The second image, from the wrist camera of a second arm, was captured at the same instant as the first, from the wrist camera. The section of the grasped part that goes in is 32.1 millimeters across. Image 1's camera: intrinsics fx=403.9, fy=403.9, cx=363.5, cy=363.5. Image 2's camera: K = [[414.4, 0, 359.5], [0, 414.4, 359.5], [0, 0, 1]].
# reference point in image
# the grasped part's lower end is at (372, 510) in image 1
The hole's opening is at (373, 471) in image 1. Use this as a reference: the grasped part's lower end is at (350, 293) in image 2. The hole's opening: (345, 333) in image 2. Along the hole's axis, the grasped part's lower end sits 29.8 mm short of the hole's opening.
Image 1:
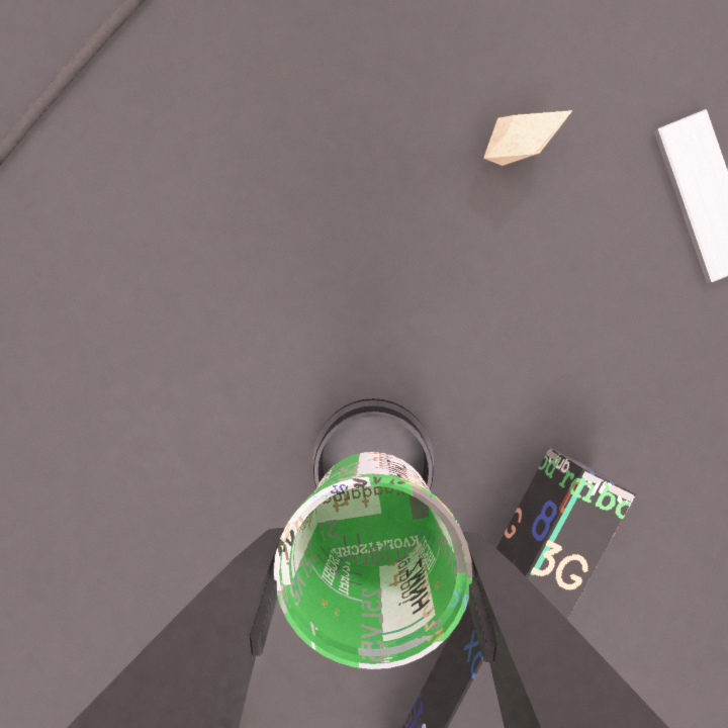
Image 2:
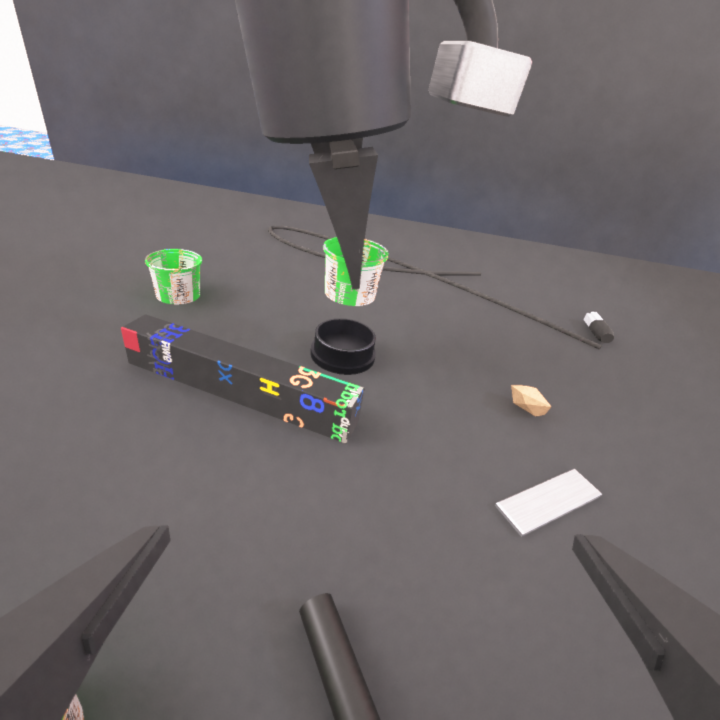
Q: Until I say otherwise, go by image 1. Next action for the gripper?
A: It's lined up and straight, so push it straight in.
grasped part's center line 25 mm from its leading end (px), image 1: (372, 561)
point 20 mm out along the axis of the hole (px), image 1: (373, 493)
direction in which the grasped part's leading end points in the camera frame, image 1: [0.02, -0.06, 1.00]
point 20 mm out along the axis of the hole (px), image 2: (349, 307)
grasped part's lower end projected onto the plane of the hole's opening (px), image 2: (344, 333)
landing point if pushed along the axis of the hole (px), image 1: (372, 474)
